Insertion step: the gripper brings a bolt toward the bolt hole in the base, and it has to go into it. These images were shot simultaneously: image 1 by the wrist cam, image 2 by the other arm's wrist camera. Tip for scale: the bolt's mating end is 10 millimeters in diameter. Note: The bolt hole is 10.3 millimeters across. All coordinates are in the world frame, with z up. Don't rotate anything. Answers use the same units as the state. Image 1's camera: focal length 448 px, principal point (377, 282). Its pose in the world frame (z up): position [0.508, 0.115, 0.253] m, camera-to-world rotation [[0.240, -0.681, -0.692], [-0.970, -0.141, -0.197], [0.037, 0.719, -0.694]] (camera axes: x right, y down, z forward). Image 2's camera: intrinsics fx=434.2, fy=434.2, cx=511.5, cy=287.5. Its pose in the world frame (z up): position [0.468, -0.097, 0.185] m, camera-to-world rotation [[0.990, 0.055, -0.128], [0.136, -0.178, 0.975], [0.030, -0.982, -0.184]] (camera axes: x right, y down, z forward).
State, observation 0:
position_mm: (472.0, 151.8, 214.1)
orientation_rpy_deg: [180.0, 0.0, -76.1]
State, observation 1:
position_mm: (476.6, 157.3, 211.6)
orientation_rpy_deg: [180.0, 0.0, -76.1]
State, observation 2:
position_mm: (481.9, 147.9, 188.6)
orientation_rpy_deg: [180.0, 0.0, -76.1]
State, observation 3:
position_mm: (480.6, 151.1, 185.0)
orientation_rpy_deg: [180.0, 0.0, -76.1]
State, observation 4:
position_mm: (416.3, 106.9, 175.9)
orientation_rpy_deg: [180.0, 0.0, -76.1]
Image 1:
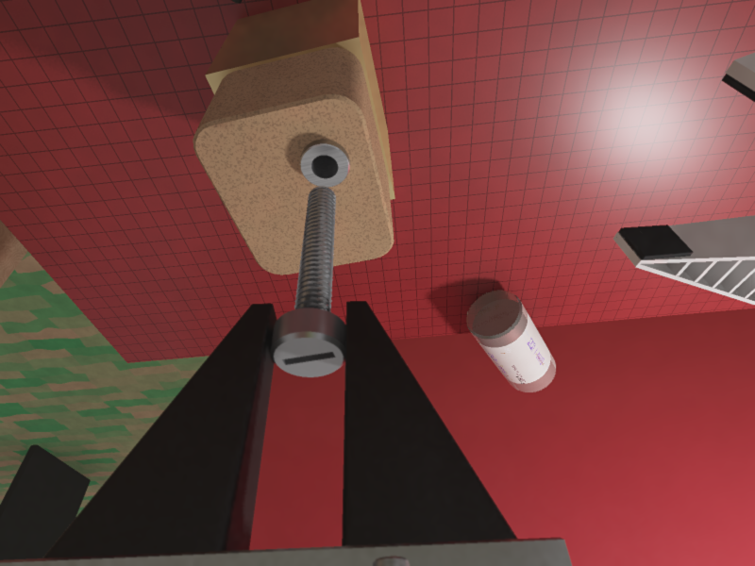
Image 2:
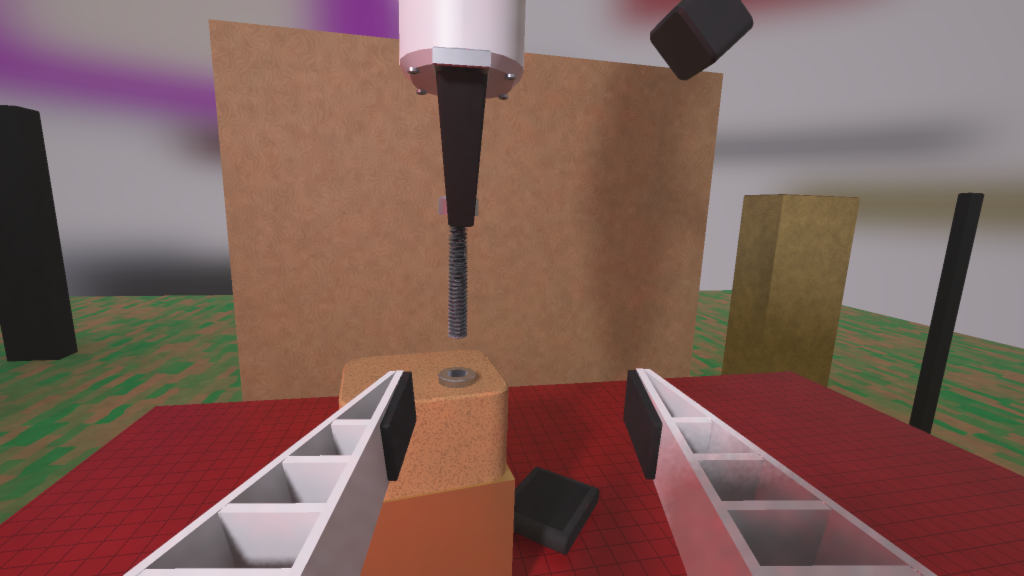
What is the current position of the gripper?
(416.3, 106.9, 175.9)
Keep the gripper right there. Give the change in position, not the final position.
(0.0, 0.0, 0.0)
